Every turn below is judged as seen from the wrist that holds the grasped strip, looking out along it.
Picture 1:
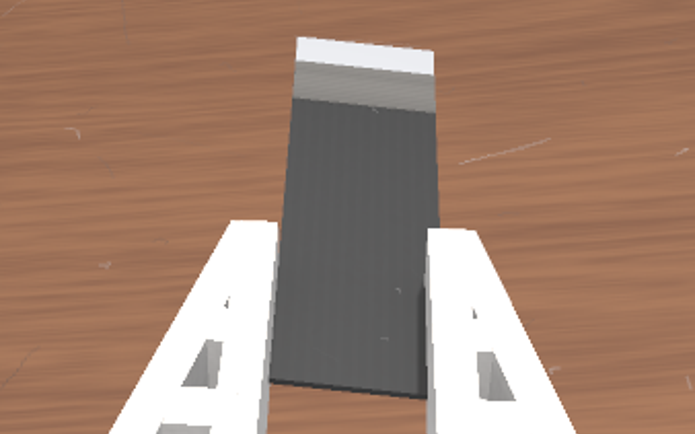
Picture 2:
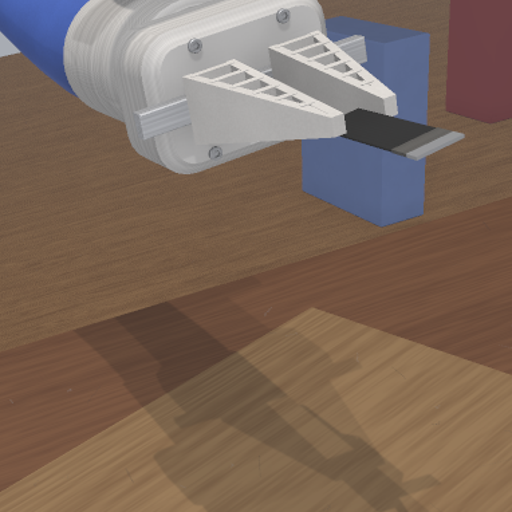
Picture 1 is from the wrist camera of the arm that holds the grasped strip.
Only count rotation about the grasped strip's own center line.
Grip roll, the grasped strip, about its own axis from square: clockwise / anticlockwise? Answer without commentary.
clockwise
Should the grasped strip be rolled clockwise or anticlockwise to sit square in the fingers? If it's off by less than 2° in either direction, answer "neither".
anticlockwise
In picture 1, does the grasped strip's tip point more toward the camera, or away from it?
away
